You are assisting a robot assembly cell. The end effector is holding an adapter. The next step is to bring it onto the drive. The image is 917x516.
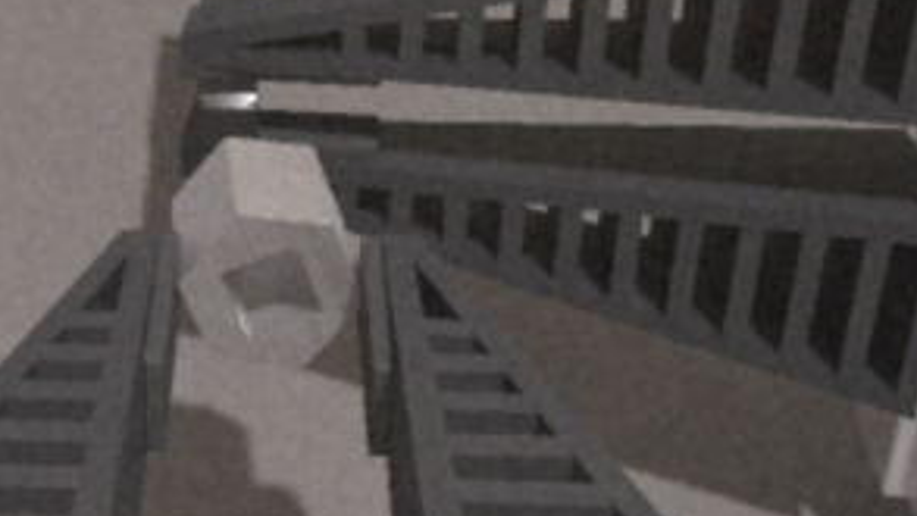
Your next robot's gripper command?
Tilt the adapter's tail end 4° left, pivoting on its leading end. Twist it 21° clockwise, as seen from its tail end. Move the adapter 4.1 mm left. Then guide it straight on.
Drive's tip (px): (226, 128)
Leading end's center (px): (256, 208)
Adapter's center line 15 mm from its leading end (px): (266, 262)
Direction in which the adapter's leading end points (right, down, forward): [-0.01, -0.47, 0.88]
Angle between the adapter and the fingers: 5°
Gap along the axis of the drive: 27.3 mm
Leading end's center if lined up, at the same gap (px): (225, 211)
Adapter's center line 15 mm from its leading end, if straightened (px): (258, 262)
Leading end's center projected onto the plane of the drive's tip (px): (254, 125)
